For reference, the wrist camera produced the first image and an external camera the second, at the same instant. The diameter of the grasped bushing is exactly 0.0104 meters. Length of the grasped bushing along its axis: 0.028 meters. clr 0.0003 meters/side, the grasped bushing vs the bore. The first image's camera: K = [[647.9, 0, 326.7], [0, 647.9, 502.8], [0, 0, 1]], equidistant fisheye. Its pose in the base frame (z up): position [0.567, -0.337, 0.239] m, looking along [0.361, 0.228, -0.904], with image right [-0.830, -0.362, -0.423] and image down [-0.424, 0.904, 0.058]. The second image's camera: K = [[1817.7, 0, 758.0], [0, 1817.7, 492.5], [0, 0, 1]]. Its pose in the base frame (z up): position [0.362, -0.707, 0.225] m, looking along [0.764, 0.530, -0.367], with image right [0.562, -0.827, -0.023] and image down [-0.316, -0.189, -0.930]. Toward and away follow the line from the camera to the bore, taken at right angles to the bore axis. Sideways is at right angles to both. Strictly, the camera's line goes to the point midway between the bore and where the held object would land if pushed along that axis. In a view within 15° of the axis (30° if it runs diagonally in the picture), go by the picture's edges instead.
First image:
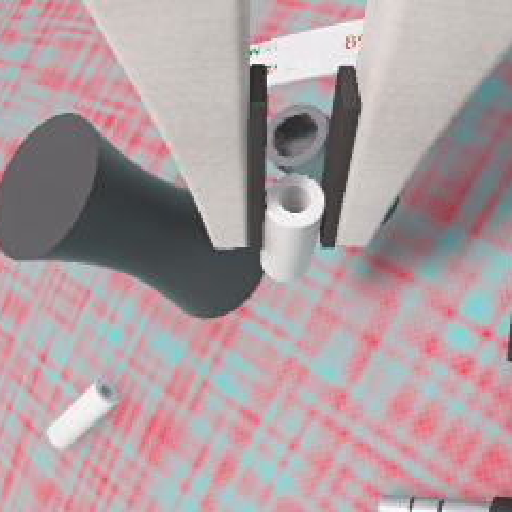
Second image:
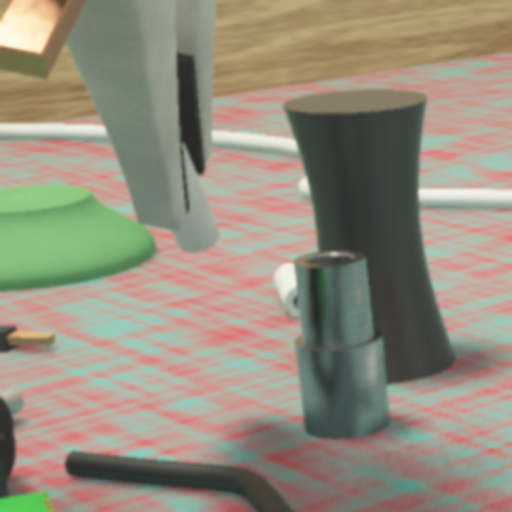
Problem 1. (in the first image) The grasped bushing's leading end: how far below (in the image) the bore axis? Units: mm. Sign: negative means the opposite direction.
23.2
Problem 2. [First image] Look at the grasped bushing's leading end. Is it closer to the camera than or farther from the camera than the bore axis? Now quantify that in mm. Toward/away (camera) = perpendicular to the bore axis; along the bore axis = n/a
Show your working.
The first image: tip at [286, 258], bore at [293, 134]
The second image: tip at [198, 237], bore at [329, 258]
Let g be the gap along the axis, d the offset away from the first image's camera, and s the offset downward in the first image
s ≈ 23.2 mm
In the first image it looks -16.7 mm out along the axis: 0.64 g + 0.77 d - 0.09 s = -16.7
In the second image it looks 7.6 mm out along the axis: 0.97 g + 0.09 d + 0.22 s = 7.6
Solving: g = 4.7 mm, d = -22.9 mm
=> 22.9 mm closer
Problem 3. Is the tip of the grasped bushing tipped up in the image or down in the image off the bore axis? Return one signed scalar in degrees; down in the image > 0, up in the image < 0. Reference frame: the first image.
24
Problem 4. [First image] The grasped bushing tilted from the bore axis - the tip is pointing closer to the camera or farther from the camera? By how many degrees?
22 deg farther
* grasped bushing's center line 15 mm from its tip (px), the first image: [290, 230]
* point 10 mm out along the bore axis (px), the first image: [272, 115]
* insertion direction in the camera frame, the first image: [0.42, -0.06, 0.90]
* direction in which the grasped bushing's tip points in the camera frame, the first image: [-0.11, 0.00, 0.99]
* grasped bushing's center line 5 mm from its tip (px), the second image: [191, 222]
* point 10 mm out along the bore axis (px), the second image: [324, 217]
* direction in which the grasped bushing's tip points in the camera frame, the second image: [0.05, 0.60, 0.80]
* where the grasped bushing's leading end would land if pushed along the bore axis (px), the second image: [200, 256]
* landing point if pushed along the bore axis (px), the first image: [296, 264]
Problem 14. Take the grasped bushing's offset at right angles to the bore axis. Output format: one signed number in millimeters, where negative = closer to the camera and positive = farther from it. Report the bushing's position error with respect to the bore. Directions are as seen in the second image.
13.5
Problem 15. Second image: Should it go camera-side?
Yes.
